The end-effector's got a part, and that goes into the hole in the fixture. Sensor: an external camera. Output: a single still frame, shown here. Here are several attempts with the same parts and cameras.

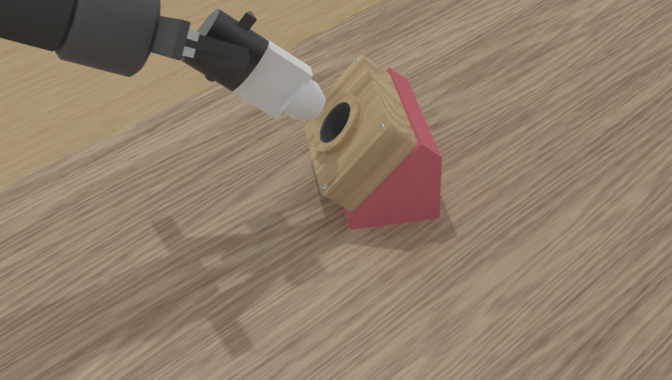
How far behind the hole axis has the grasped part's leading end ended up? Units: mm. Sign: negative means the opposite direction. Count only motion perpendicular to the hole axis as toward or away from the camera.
-13.4
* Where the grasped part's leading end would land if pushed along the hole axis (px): (343, 125)
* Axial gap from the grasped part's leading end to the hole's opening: 23.6 mm

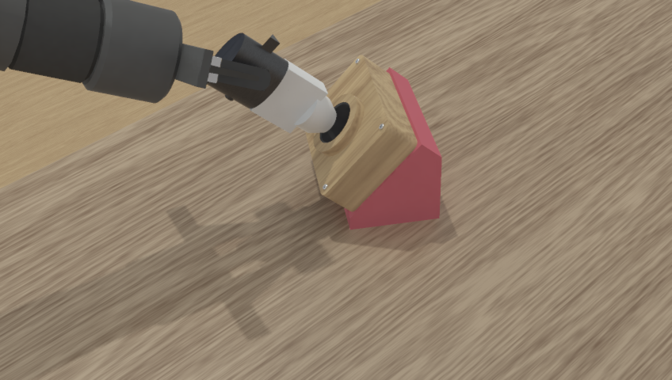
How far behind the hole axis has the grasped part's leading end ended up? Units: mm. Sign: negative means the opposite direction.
5.6
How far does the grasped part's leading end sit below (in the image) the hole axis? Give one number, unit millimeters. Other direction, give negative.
1.8
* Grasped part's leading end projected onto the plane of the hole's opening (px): (330, 122)
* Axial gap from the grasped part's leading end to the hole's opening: 3.0 mm

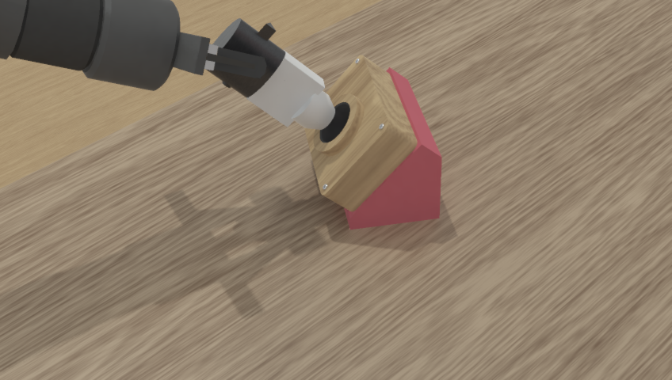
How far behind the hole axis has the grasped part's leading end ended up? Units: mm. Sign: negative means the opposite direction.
8.9
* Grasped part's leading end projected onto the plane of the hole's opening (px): (329, 120)
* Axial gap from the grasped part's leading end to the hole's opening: 2.5 mm

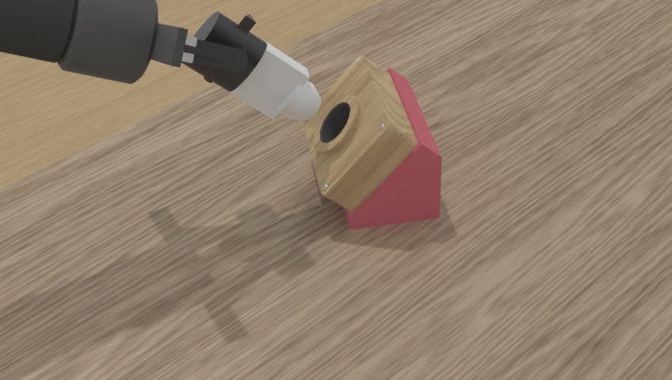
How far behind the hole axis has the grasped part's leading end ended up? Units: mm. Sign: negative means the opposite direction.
0.0
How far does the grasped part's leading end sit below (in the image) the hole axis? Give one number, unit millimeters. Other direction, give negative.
0.0
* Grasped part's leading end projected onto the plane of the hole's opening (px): (334, 122)
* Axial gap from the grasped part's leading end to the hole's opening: 20.0 mm

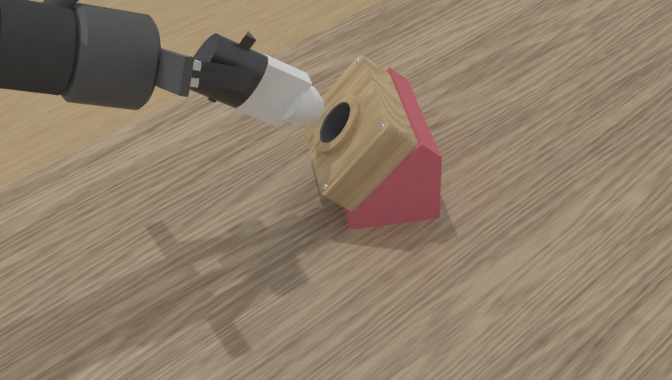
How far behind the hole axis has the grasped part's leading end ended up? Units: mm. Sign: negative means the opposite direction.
-0.3
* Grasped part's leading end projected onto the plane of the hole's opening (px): (334, 122)
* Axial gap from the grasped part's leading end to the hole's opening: 17.4 mm

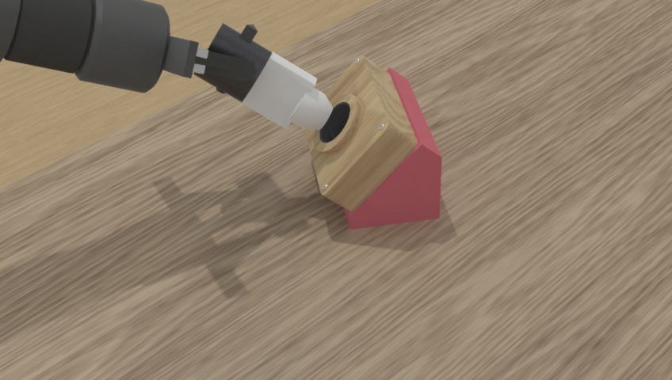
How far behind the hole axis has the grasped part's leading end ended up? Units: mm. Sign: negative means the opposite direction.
5.9
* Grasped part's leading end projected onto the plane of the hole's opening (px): (330, 121)
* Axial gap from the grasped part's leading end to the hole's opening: 4.3 mm

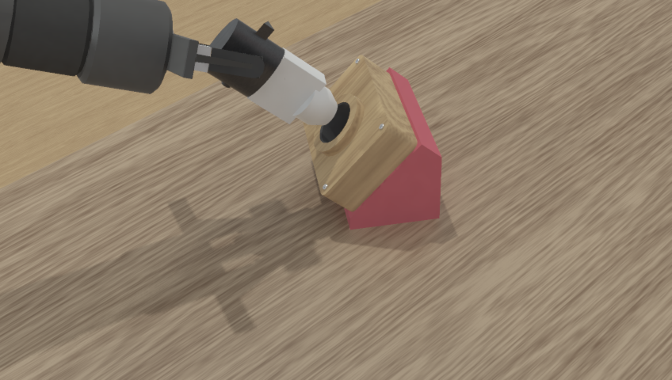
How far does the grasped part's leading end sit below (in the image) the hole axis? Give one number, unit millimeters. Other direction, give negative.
-2.9
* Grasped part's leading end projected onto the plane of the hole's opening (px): (336, 118)
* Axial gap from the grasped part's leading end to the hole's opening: 7.4 mm

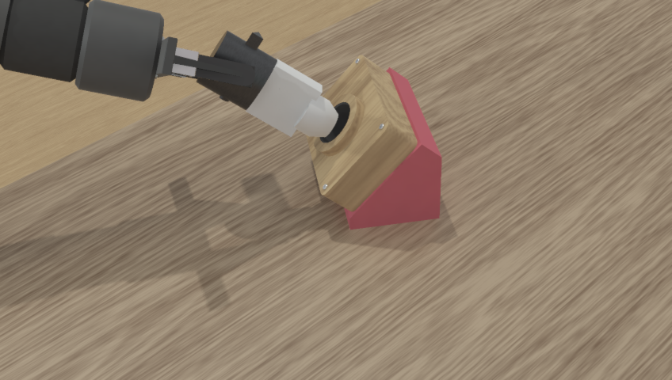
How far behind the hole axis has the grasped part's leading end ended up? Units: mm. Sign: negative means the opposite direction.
-4.0
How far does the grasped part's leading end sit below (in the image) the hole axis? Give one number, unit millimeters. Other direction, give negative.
3.1
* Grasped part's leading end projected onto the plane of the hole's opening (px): (334, 127)
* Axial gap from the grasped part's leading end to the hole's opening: 3.2 mm
